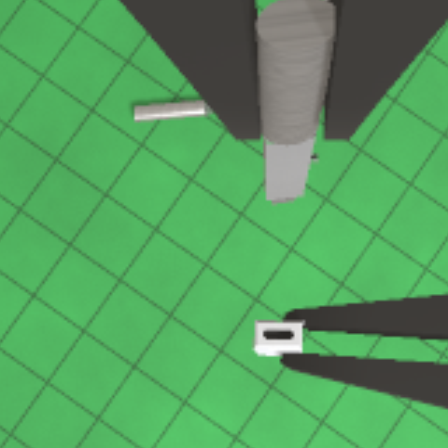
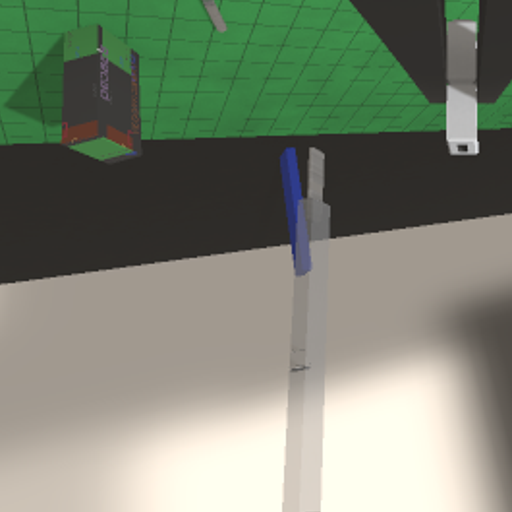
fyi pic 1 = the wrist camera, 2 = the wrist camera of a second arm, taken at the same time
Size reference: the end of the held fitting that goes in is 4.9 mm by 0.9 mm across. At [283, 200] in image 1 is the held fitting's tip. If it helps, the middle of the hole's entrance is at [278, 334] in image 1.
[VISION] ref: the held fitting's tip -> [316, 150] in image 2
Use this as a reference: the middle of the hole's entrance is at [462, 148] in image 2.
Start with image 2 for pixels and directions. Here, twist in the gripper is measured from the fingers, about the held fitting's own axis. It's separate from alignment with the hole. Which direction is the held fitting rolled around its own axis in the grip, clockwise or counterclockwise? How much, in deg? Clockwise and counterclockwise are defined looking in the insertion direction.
8° counterclockwise
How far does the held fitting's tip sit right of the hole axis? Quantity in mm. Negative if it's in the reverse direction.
-26.0
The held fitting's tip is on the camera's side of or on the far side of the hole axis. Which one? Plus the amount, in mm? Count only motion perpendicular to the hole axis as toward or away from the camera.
4.5 mm to the far side
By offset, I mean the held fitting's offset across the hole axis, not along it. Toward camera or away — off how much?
4.5 mm away from the camera.
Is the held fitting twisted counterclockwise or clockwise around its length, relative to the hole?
counterclockwise
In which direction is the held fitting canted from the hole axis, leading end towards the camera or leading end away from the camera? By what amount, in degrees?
2° away
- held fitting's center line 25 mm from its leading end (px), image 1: [285, 174]
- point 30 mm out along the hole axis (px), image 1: [275, 318]
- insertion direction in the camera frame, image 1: [0.02, 0.32, 0.95]
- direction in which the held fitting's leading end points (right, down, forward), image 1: [-0.01, 0.26, 0.96]
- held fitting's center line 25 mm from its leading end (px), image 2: [310, 297]
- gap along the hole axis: 0.2 mm
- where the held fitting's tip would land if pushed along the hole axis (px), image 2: [317, 149]
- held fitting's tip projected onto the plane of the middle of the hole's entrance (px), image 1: [283, 201]
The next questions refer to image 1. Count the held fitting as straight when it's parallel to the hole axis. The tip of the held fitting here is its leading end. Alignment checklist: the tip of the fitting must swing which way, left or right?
right
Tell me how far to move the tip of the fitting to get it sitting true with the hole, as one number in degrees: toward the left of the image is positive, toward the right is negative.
-2°
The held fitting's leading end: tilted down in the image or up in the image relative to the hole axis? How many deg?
3° up
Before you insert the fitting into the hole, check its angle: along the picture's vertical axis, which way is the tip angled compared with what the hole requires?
Up
